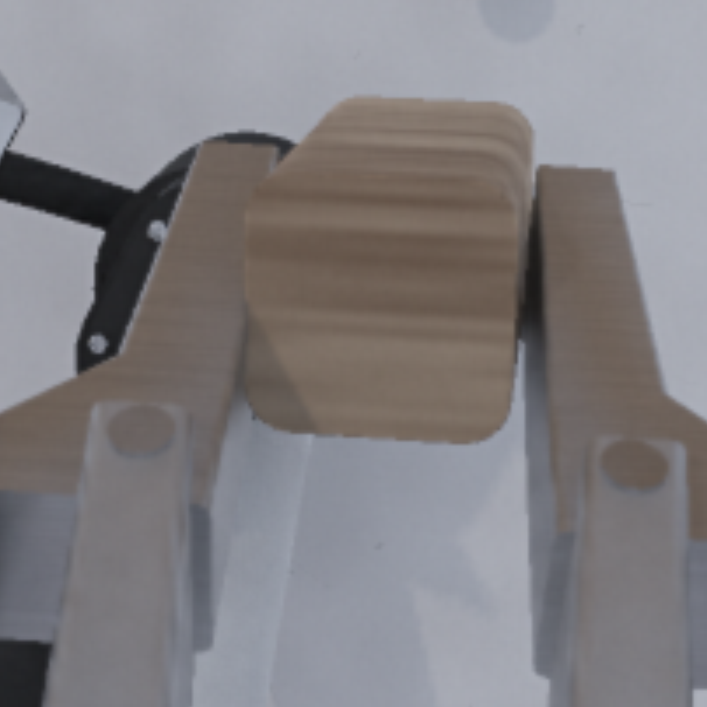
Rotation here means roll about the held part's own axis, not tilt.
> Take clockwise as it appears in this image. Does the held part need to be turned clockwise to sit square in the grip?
yes
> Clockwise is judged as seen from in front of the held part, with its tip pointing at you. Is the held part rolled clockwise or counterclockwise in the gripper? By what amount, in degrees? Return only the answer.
2.5 degrees clockwise
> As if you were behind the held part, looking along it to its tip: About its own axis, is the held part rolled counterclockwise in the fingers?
yes
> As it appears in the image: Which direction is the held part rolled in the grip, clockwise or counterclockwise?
counterclockwise
